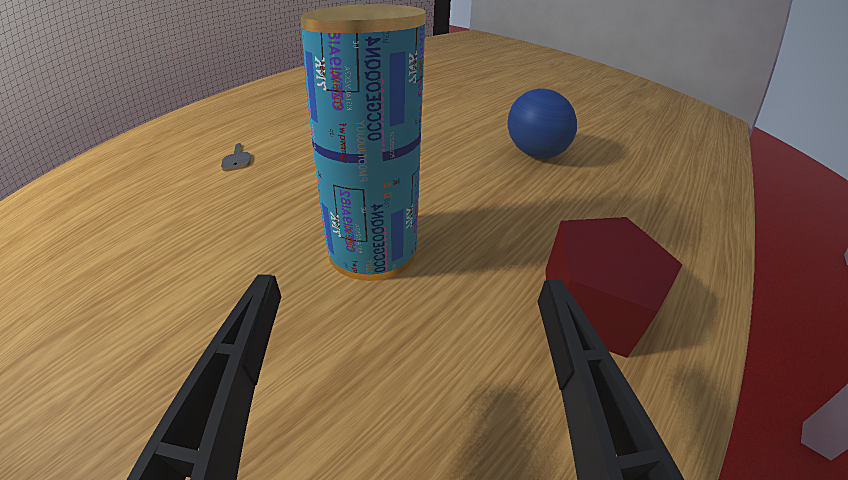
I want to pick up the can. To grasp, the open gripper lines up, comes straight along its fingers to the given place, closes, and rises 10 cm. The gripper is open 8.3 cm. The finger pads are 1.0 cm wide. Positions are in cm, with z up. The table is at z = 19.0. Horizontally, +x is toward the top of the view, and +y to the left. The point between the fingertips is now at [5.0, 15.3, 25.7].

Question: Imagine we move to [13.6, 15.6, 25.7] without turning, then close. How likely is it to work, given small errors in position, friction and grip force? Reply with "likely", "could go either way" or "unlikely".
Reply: unlikely

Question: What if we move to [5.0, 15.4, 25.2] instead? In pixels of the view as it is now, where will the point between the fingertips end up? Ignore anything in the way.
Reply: [408, 299]

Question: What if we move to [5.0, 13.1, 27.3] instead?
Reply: [489, 252]
